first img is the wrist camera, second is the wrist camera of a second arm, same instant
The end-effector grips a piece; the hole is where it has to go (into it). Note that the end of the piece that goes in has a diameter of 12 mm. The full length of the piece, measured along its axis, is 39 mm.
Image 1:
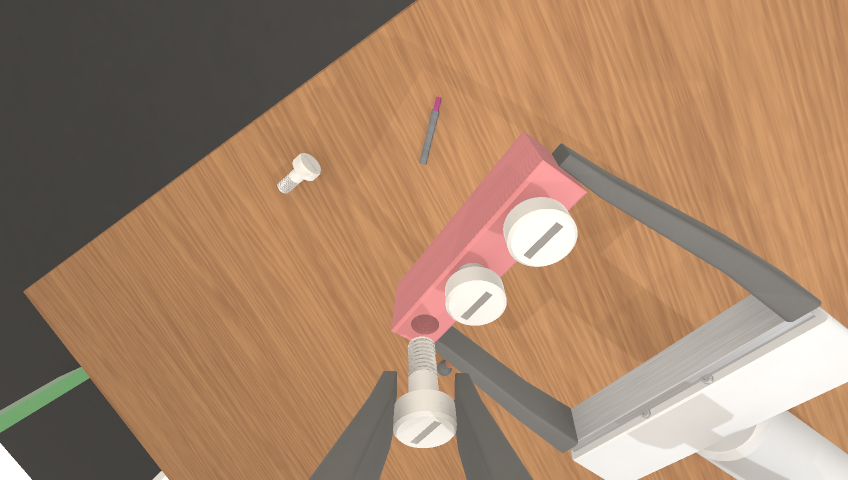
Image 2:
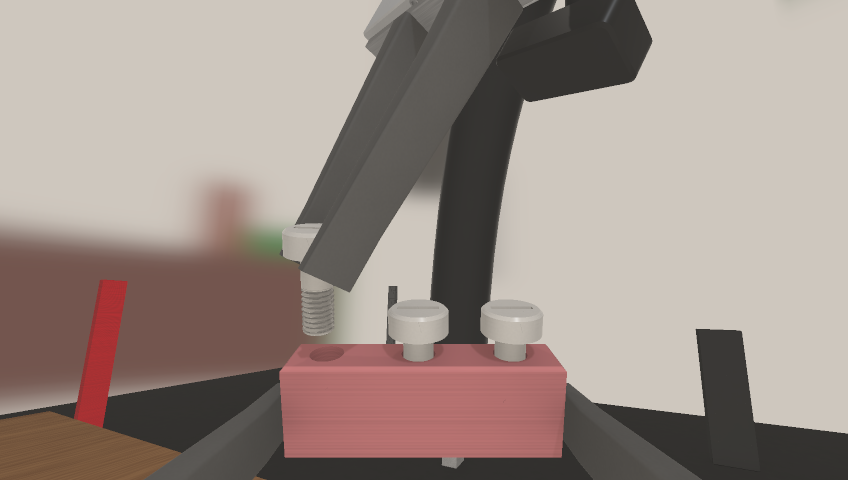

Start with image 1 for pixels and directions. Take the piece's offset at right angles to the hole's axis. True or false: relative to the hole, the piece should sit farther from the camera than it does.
False
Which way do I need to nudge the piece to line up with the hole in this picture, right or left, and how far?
Right, 1.3 mm
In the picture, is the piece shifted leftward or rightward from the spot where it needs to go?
It's shifted leftward.
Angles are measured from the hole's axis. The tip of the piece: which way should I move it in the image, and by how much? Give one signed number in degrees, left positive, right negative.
-4°
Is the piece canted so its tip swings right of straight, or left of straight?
Left
